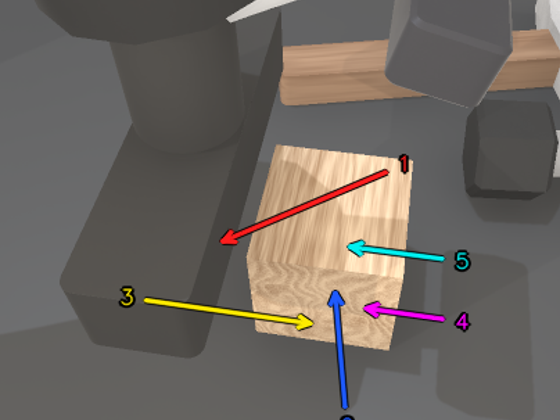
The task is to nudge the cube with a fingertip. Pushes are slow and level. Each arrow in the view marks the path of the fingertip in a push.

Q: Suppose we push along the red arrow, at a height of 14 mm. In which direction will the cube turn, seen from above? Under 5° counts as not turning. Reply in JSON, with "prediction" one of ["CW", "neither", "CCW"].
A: {"prediction": "CCW"}
